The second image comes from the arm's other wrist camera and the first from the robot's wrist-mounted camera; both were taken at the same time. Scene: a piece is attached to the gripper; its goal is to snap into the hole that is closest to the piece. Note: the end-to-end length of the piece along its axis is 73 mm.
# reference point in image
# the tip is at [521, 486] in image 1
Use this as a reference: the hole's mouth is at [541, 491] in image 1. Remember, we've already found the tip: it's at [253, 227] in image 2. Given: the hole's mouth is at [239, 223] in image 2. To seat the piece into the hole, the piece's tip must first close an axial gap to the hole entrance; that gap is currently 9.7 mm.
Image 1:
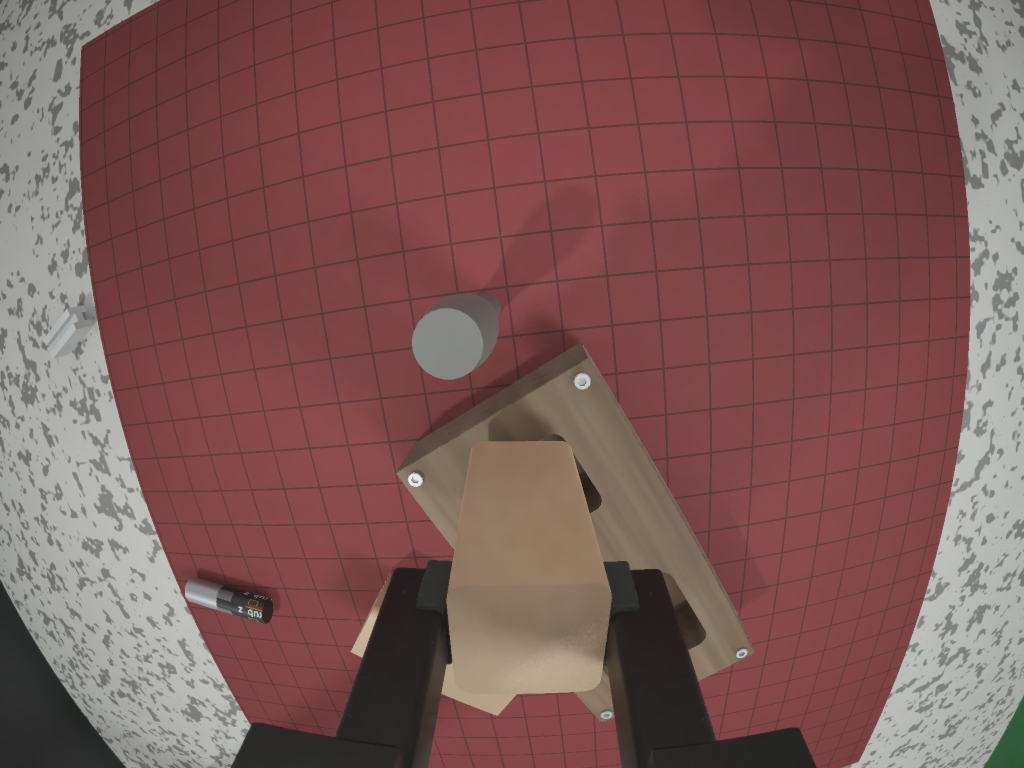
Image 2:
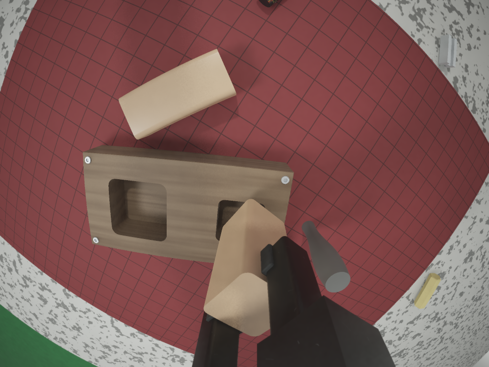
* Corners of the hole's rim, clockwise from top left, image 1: [476, 476], [558, 429], [606, 504], [526, 546]
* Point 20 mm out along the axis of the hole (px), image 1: [541, 518]
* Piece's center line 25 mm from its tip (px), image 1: [523, 526]
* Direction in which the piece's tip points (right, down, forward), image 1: [0.00, -0.28, 0.96]
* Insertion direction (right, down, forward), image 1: [0.07, -0.25, 0.97]
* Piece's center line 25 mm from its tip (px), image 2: [252, 248]
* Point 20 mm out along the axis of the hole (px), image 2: [240, 236]
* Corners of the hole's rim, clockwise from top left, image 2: [218, 199], [266, 204], [259, 244], [215, 240]
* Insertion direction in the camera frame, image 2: [-0.02, -0.30, 0.95]
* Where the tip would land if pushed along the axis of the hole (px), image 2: [252, 221]
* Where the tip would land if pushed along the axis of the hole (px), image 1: [522, 474]
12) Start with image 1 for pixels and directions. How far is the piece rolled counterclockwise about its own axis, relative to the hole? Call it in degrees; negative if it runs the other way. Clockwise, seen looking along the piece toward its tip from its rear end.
-32
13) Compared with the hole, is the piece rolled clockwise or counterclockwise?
Clockwise
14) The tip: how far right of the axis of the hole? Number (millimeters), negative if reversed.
-7.0
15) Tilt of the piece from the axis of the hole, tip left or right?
Left
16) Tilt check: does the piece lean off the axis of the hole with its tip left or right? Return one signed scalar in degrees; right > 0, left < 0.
-4
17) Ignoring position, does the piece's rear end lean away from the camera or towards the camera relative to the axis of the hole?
Away
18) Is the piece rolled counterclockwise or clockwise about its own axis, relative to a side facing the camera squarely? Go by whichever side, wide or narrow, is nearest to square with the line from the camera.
Clockwise
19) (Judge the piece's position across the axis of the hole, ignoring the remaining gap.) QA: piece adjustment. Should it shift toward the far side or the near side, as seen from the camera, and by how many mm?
Far side, 5.8 mm
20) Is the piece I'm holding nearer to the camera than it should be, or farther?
It's nearer than it should be.
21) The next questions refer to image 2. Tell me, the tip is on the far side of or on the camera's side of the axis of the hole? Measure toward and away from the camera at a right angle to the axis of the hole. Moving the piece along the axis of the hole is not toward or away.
Camera's side
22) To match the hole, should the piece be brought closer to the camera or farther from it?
Farther
